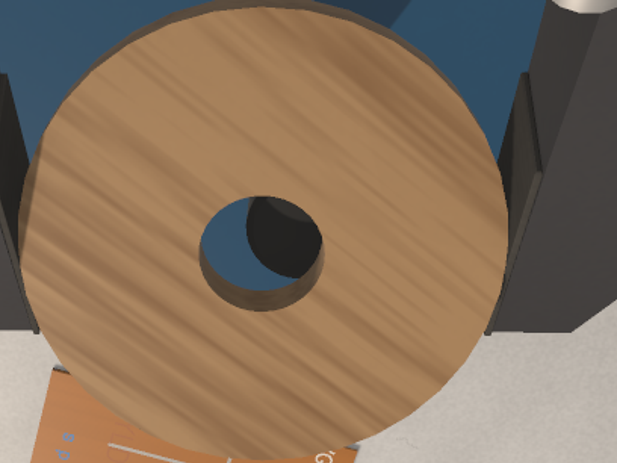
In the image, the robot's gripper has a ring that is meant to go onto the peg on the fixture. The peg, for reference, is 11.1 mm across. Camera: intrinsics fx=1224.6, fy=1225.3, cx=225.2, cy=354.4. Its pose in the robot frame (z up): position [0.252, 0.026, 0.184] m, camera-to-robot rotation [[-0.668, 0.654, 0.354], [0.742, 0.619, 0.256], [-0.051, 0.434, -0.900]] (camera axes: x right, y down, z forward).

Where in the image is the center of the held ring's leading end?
x=261, y=235
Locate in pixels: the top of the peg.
x=300, y=230
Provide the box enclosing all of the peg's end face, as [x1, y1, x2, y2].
[253, 184, 348, 274]
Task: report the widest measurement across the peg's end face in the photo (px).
95 px
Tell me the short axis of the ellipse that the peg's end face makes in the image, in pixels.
89 px
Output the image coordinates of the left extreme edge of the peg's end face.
x=253, y=229
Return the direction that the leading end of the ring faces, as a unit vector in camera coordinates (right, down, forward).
[0.03, -0.48, 0.88]
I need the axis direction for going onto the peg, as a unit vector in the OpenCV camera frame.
[0.05, -0.43, 0.90]
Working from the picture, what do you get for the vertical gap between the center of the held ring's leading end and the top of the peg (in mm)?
3.1 mm
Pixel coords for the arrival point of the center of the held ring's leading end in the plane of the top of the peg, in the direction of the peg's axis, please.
x=262, y=224
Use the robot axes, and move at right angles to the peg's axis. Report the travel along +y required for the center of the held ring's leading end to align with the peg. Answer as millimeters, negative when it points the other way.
3.2
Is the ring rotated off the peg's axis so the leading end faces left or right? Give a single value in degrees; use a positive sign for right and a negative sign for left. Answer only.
-1
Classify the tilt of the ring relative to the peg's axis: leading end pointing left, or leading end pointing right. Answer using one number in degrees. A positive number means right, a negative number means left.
-1
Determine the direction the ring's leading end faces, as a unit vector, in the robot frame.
[-0.02, -0.05, -1.00]
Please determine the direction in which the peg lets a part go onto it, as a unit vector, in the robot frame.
[0.00, 0.00, -1.00]
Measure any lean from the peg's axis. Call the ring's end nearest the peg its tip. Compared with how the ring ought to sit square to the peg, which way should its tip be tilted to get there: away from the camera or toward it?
Away from the camera
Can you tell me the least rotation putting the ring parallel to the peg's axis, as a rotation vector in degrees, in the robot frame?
[3, -1, 0]
